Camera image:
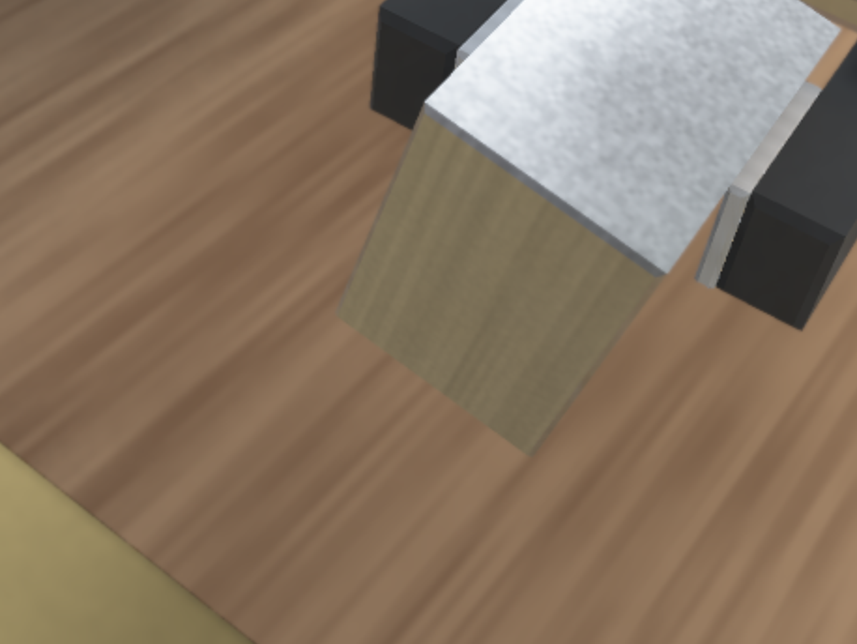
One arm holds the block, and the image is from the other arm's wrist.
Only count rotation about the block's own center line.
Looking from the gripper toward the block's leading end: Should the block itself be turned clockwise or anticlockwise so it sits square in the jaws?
clockwise
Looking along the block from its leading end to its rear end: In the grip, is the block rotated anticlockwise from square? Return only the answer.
no
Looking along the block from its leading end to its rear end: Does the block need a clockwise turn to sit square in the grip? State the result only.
no
